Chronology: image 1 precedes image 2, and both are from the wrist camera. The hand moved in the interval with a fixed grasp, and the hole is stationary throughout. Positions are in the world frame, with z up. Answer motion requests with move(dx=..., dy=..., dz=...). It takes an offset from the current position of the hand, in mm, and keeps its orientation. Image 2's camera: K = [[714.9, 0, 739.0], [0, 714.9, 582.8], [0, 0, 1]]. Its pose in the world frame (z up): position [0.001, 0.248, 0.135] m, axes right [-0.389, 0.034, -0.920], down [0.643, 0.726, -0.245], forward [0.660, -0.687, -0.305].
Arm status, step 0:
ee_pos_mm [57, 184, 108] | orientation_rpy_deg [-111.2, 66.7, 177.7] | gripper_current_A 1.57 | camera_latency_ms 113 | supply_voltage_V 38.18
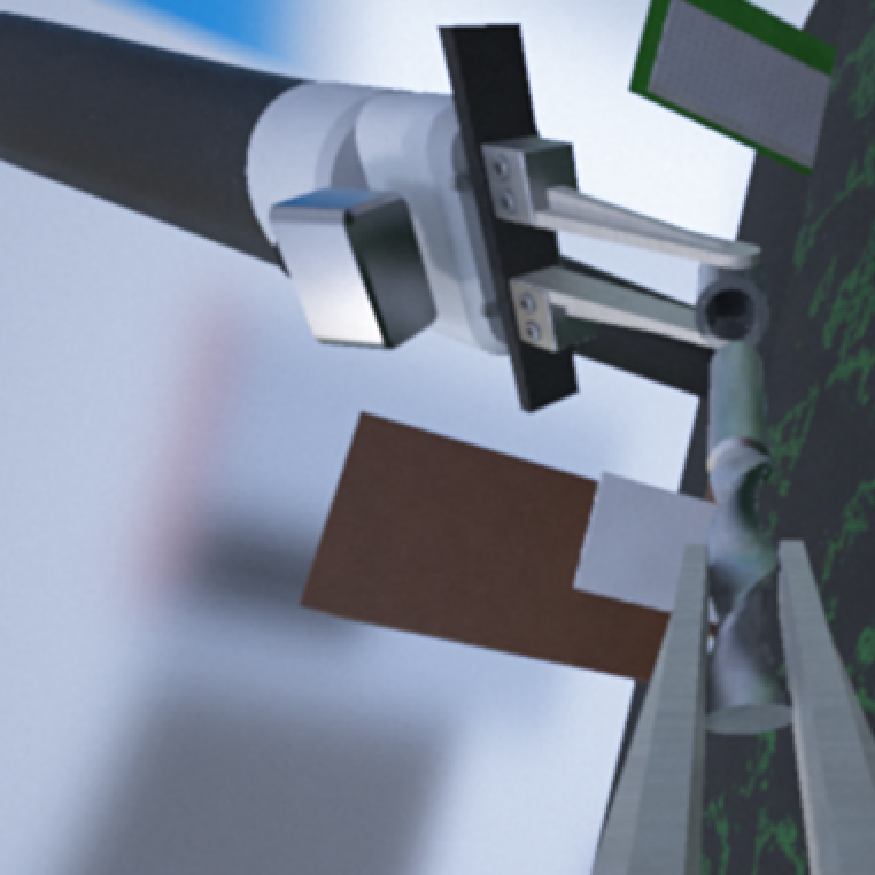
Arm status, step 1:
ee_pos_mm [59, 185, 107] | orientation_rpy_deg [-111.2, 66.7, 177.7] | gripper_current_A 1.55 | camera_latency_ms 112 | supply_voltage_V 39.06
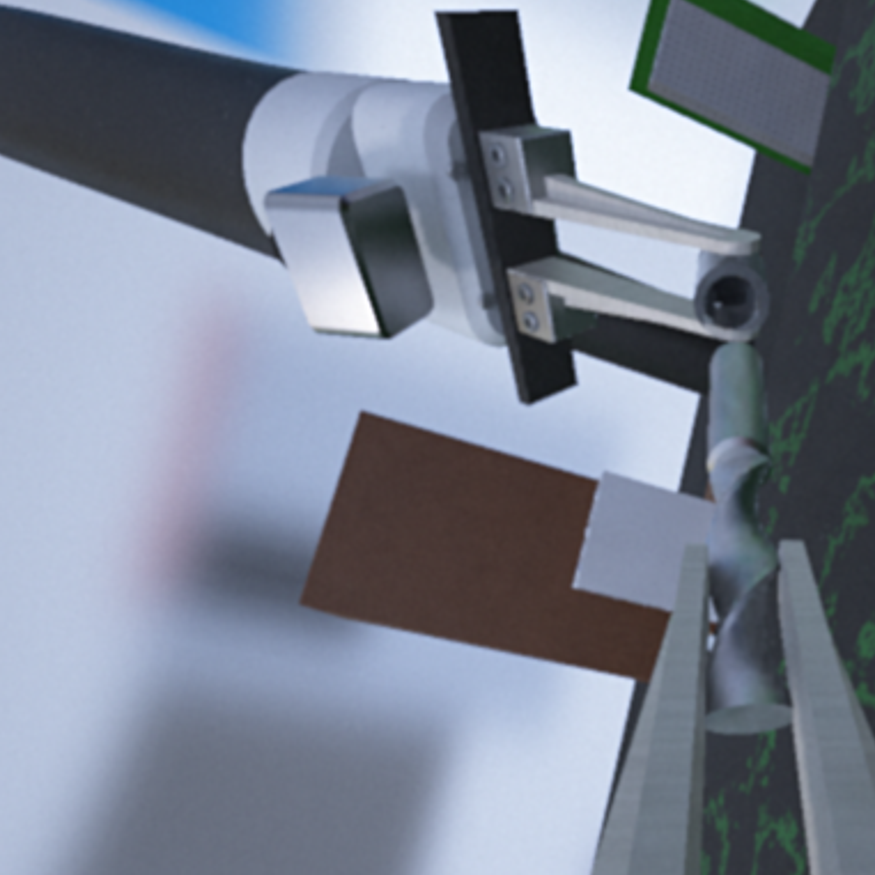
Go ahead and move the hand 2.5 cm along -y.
move(dx=0, dy=-25, dz=0)
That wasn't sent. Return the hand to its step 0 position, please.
move(dx=-2, dy=-1, dz=1)
